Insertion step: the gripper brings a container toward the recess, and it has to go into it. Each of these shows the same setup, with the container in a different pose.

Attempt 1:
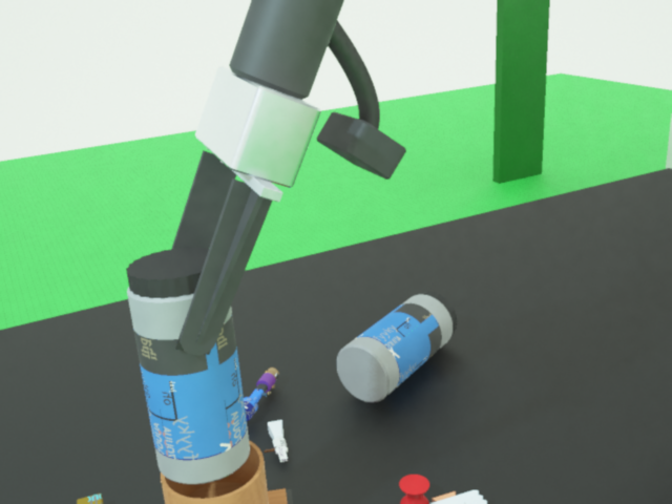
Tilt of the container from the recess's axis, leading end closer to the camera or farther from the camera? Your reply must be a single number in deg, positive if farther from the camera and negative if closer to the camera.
-3
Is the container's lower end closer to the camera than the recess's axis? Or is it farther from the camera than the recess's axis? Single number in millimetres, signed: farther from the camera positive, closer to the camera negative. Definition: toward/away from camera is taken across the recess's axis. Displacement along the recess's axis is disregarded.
-0.7
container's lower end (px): (204, 457)

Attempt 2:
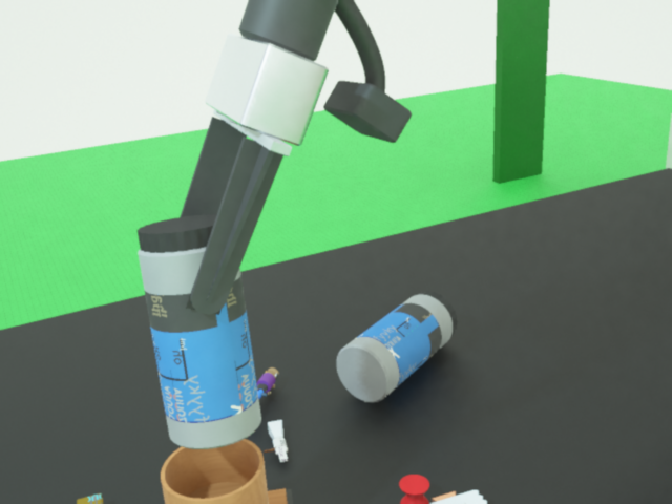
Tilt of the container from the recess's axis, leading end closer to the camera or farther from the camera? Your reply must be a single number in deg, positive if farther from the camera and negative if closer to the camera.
-10
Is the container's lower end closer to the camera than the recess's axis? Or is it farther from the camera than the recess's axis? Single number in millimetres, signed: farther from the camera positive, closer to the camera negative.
1.0
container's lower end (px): (216, 428)
